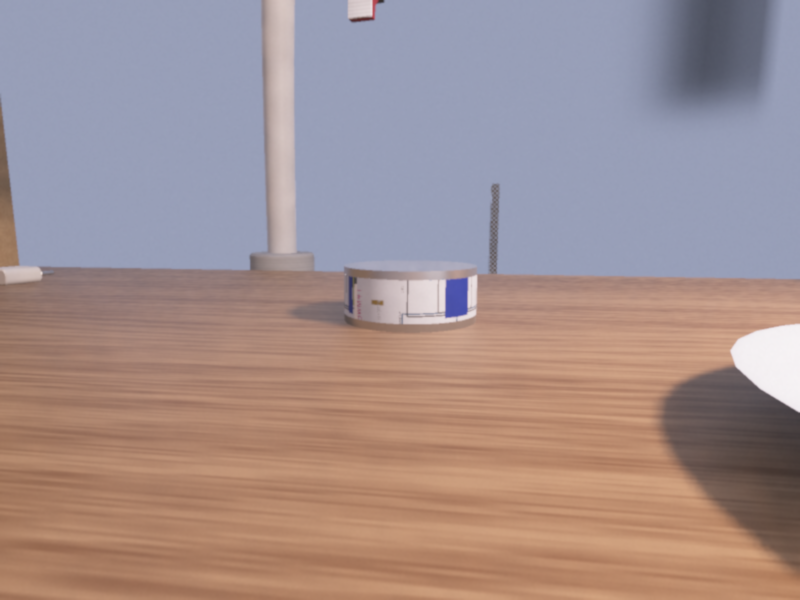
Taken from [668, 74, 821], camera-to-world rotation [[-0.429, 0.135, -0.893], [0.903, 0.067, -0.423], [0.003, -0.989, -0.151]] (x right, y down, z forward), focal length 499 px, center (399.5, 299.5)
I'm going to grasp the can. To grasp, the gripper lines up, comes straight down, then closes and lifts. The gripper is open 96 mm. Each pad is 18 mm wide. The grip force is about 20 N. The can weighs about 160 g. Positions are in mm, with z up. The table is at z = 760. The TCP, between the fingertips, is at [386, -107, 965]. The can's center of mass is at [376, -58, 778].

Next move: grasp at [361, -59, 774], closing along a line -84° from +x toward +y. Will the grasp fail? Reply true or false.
false
